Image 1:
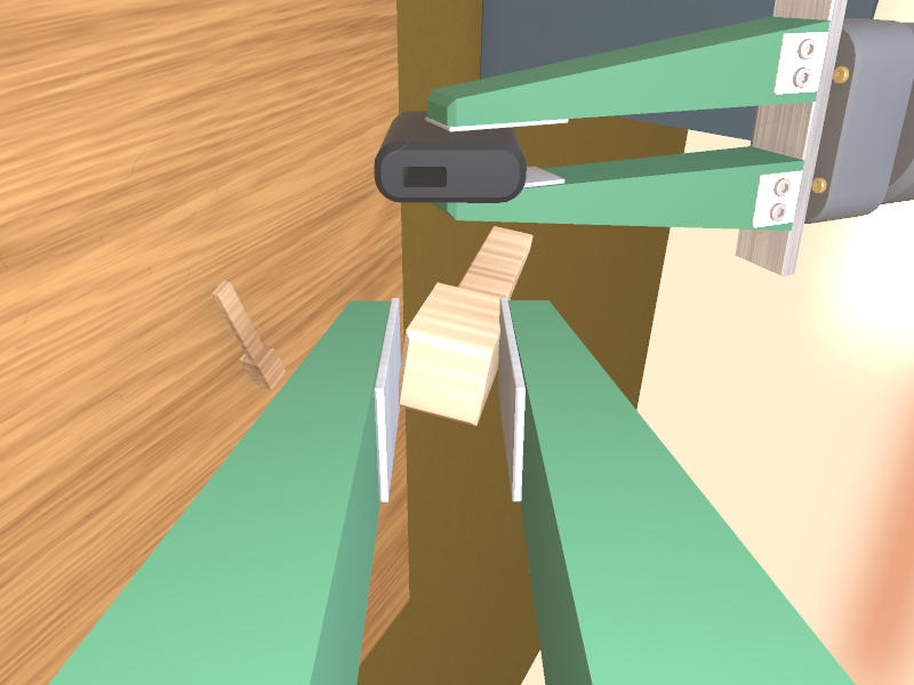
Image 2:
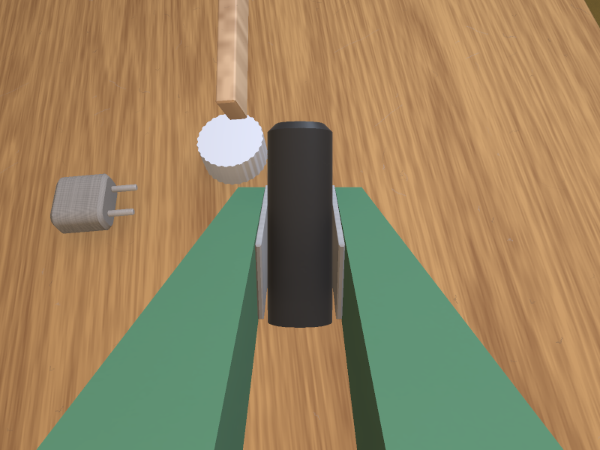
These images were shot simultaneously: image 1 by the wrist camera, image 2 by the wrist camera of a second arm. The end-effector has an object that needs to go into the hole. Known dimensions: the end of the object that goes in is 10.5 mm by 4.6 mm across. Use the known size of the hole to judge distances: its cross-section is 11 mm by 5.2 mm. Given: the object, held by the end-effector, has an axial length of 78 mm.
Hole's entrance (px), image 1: (424, 177)
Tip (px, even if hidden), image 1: (511, 238)
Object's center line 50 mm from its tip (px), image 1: (473, 315)
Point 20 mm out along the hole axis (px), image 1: (421, 198)
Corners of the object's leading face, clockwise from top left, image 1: (494, 227), (531, 235), (528, 249), (491, 241)
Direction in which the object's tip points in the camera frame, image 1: [0.21, -0.42, 0.88]
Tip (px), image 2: (231, 111)
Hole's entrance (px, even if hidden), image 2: (297, 136)
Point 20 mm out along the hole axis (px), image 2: (297, 63)
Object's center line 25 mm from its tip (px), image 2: (233, 13)
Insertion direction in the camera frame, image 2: [0.00, 1.00, 0.02]
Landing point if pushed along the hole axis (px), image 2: (231, 122)
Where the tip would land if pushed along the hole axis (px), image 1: (510, 235)
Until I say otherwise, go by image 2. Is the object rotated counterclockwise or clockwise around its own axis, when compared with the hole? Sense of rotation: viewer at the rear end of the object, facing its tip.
Clockwise
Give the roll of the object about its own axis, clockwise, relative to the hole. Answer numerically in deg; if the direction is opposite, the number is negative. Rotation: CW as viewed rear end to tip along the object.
10
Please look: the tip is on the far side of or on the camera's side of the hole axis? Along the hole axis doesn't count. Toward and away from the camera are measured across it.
Camera's side
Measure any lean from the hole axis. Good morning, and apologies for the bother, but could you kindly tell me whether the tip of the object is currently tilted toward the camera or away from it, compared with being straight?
Toward
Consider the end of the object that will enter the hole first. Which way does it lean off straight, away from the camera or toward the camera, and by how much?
Toward the camera, 12°
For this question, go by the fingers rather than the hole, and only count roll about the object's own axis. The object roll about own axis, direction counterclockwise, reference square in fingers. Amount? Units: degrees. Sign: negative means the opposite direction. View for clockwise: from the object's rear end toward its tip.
-9
